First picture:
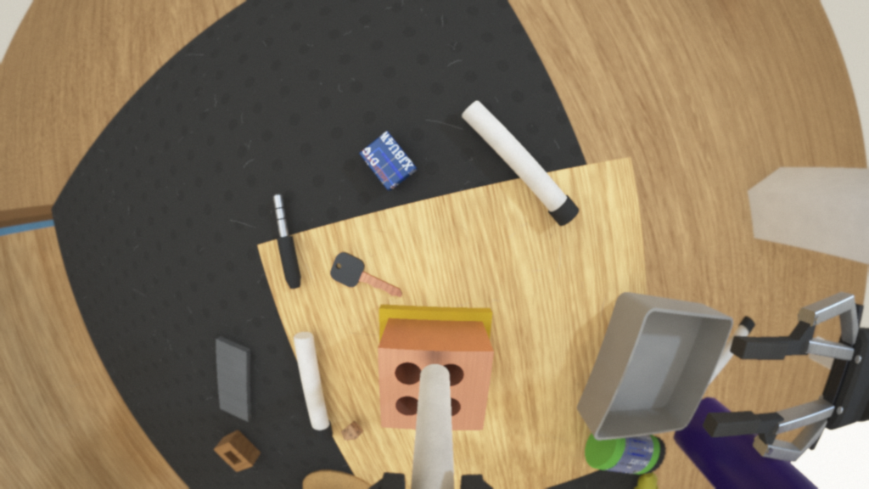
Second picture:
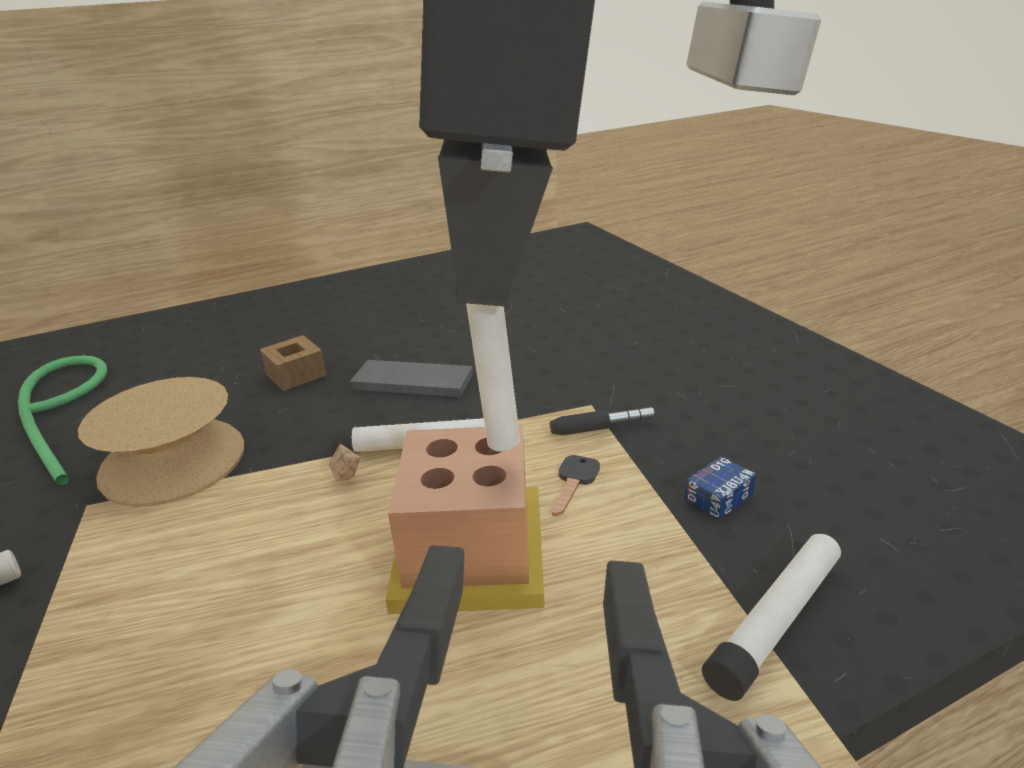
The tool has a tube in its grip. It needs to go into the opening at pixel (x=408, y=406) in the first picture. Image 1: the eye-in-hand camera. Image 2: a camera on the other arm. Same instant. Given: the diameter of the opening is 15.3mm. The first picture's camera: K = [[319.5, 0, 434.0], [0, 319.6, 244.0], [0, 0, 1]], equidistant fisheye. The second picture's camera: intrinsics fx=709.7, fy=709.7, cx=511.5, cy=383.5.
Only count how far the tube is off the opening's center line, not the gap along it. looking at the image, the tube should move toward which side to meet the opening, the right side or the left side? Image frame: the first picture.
the left side
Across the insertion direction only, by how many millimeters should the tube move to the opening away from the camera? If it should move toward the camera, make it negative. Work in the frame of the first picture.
+31 mm
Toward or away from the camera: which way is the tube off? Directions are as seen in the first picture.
Toward the camera
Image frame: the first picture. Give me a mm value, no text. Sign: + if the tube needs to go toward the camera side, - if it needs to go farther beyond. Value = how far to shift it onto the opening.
-31
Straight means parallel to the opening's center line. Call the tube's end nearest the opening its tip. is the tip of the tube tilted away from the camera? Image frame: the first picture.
no
